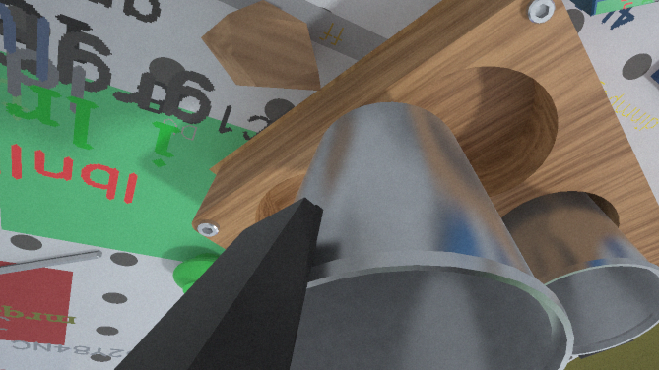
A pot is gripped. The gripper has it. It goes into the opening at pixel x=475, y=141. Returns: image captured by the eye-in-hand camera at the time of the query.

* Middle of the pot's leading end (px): [388, 163]
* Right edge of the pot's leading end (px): [458, 148]
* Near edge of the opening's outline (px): [464, 69]
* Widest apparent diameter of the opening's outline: 168 px
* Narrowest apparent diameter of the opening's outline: 129 px
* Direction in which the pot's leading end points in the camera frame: [-0.06, -0.55, 0.83]
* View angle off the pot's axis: 40°
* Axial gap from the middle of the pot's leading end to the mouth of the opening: 15 mm
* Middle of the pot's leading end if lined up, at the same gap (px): [488, 174]
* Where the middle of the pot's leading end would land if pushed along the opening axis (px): [386, 130]
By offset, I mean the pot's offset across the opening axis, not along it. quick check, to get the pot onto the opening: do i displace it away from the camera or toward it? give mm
away from the camera, 11 mm
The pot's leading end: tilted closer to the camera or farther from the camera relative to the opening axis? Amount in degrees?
0°
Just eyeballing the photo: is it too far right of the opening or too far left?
It's too far left.
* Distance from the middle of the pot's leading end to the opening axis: 28 mm
